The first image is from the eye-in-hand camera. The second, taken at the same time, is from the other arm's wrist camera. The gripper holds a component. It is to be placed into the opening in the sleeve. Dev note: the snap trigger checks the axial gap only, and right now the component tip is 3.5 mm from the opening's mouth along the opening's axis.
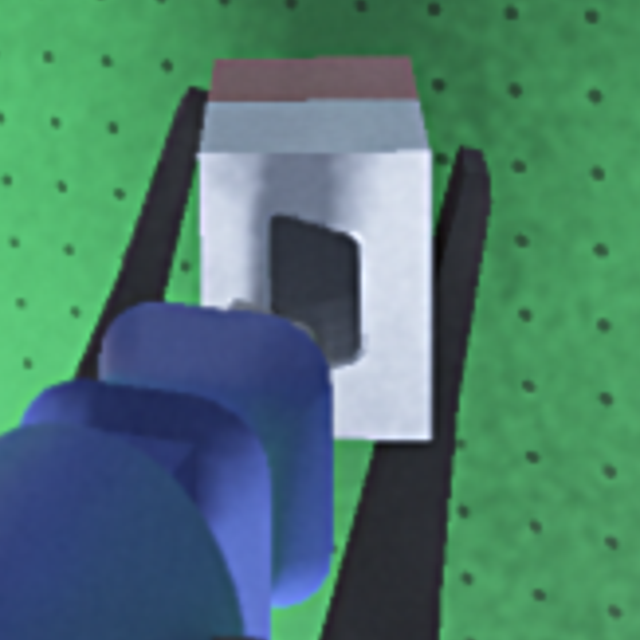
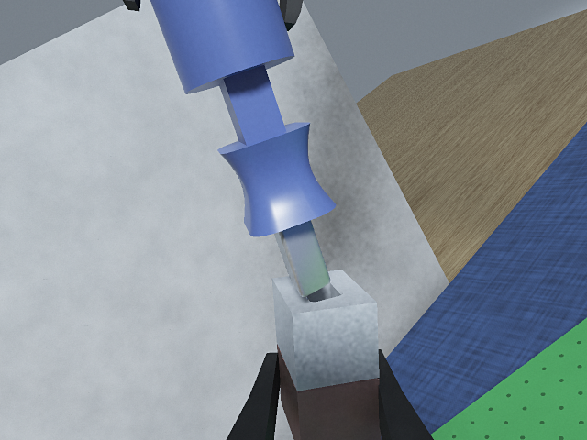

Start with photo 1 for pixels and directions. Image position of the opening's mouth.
(314, 297)
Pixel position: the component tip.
(274, 379)
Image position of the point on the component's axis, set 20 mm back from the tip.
(186, 490)
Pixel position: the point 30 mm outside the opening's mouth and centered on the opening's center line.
(318, 465)
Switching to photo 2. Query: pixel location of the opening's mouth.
(319, 289)
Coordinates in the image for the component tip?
(310, 281)
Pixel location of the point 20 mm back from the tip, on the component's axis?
(276, 182)
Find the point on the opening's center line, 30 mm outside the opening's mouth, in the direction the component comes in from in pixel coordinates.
(311, 138)
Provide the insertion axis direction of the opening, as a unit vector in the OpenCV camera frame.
[0.06, 0.98, 0.20]
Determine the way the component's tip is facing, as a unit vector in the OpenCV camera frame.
[0.31, 0.92, 0.24]
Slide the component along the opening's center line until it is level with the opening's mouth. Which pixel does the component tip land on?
(311, 299)
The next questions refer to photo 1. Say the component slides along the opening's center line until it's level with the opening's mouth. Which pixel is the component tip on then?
(274, 362)
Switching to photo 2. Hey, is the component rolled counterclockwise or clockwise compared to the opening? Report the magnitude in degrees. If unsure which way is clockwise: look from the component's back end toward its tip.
1° clockwise
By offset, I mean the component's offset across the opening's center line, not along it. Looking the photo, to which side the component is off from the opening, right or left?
Left
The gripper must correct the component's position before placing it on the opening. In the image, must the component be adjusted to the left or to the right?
To the right
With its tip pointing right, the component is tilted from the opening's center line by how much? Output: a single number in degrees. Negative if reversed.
15
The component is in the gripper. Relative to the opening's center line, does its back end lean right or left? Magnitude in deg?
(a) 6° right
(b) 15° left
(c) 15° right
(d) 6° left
b
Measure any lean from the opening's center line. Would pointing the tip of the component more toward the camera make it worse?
No
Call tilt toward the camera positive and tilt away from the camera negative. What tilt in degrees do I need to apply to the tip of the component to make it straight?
+4°
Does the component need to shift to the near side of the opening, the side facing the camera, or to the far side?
far
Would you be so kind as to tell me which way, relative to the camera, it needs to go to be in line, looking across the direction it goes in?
Away from the camera
